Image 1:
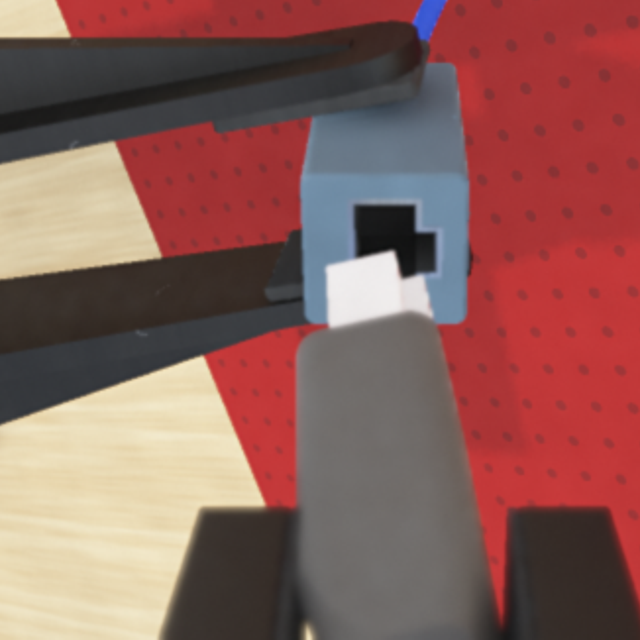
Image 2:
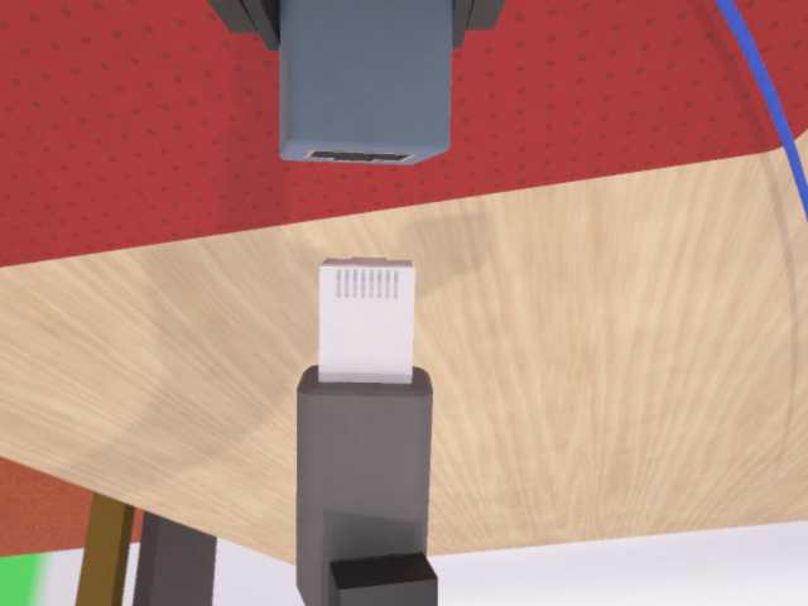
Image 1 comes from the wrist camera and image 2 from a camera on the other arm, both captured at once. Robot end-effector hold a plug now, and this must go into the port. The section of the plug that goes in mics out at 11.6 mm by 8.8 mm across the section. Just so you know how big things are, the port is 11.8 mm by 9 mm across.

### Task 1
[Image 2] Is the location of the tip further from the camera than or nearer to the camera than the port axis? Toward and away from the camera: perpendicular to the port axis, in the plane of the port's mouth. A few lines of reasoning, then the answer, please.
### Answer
Image 2: tip at (368, 262), port at (359, 155)
Image 1: tip at (373, 307), port at (385, 252)
Let g be the gap along the axis, d the offset away from image 2's camera, and s the offset to the right in image 2
s ≈ 1.3 mm
In image 2 it looks 13.1 mm out along the axis: 0.99 g + 0.11 d = 13.1
In image 1 it looks -1.0 mm across the axis (right is positive): 0.98 d - 0.21 s = -1.0
Solving: g = 13.3 mm, d = -0.7 mm
Final answer: Nearer

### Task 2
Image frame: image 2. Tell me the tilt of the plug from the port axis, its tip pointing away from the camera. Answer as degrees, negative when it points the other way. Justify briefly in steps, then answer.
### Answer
Tip at (368, 262)
30 mm back along its center line: (363, 485)
If it were straight, that would be at (366, 492)
The difference has a component of 6.6 px further from the camera
At about 2.86 px/mm, that's 6.6 / 2.86 = 2.3 mm
Its tail end leans asin(2.3 / 30) = 4° that way, so its tip points nearer to the camera
Final answer: -4

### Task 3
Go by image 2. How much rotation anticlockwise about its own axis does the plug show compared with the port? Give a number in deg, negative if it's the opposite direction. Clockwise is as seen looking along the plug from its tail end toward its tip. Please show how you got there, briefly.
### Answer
Across its tip, its midline runs from (322, 260) to (414, 263)
Matched to the port, that would run from (322, 262) to (412, 262)
So it's rolled about 12° anticlockwise
Final answer: 12
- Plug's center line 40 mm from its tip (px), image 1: (405, 613)
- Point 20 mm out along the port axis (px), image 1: (382, 355)
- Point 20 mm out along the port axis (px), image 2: (358, 314)
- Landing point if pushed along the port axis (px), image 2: (369, 155)
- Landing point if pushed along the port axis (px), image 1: (376, 243)

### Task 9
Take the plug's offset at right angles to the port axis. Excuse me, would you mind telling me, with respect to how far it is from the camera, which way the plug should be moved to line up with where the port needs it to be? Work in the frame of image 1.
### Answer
Farther from the camera

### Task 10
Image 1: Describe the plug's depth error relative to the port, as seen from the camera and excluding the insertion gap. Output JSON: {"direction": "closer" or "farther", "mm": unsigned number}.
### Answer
{"direction": "closer", "mm": 1.1}
